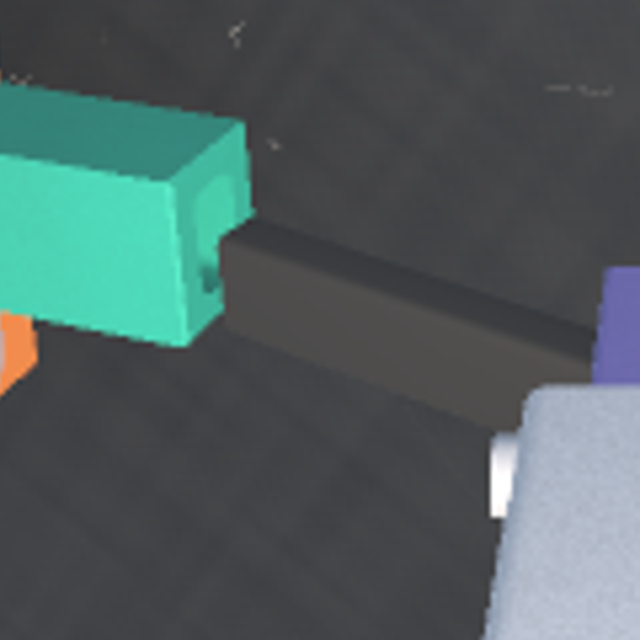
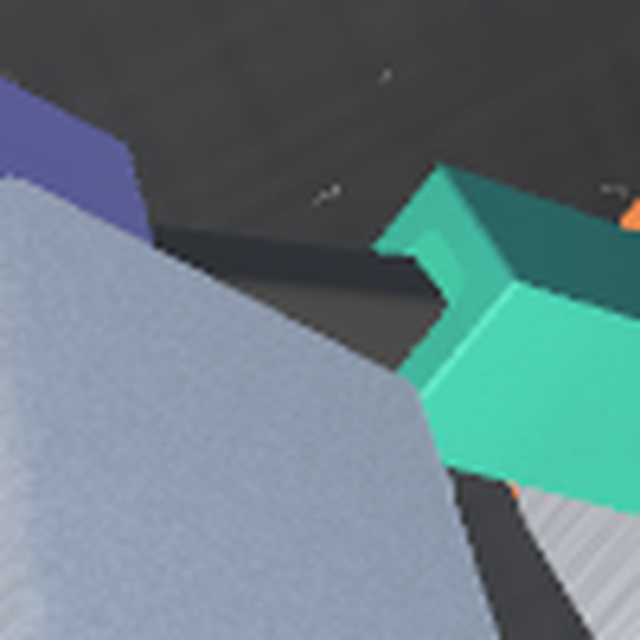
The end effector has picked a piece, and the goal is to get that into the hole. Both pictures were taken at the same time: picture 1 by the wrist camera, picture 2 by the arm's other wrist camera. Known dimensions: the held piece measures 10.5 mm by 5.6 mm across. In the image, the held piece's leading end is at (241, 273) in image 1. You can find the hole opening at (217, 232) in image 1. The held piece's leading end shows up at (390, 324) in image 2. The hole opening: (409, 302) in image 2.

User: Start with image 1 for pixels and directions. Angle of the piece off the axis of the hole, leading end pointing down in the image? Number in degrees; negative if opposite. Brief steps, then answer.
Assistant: Leading end at (241, 273)
30 mm back along its center line: (493, 362)
If it were straight, that would be at (527, 326)
The difference has a component of 40.3 px down in the image
At about 11.52 px/mm, that's 40.3 / 11.52 = 3.5 mm
Its tail end leans asin(3.5 / 30) = 7° that way, so its leading end points up in the image
Answer: -7
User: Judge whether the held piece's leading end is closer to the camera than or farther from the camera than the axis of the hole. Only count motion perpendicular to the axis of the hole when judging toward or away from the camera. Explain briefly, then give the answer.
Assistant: Image 1: leading end at (241, 273), hole at (217, 232)
Image 2: leading end at (390, 324), hole at (409, 302)
Let g be the gap along the axis, d the offset away from image 1's camera, and s the offset downward in image 1
s ≈ 3.4 mm
In image 1 it looks 3.2 mm out along the axis: 0.86 g + 0.51 d - 0.01 s = 3.2
In image 2 it looks 2.0 mm across the axis (down is positive): -0.94 d - 0.35 s = 2.0
Solving: g = 5.8 mm, d = -3.4 mm
Answer: closer
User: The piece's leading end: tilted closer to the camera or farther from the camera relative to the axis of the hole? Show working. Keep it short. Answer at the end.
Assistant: If it were straight, the piece would be seen about 61° from end-on
It's seen about 51° from end-on
Its tail end leans 61 - 51 = 10° closer to the camera, so its leading end points farther from the camera
Answer: farther
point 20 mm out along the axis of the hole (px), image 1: (397, 264)
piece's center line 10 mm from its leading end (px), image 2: (309, 317)
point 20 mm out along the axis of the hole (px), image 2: (224, 246)
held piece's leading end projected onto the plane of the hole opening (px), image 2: (442, 340)
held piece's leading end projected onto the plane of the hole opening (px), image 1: (190, 264)
